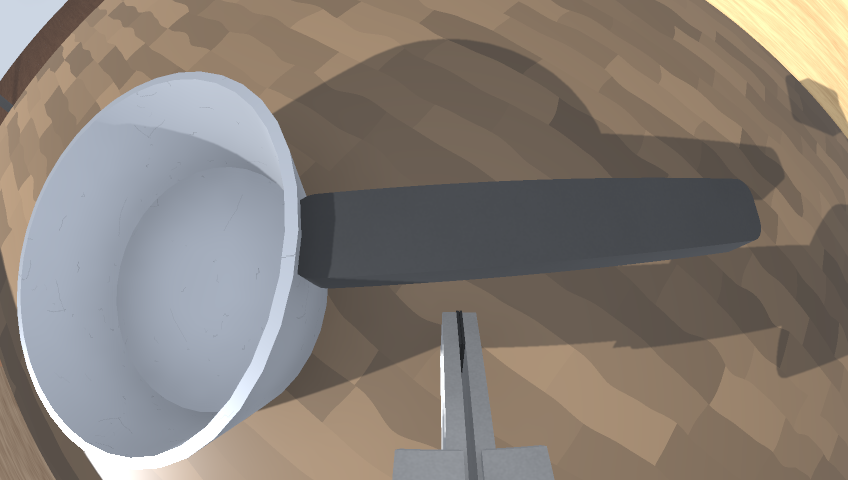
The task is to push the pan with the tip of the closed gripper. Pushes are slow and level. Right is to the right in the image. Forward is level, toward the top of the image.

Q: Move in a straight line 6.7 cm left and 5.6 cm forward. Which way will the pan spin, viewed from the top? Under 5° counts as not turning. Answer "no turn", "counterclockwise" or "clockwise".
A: counterclockwise

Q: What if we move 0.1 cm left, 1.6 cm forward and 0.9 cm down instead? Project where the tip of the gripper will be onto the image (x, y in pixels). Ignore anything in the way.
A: [451, 292]
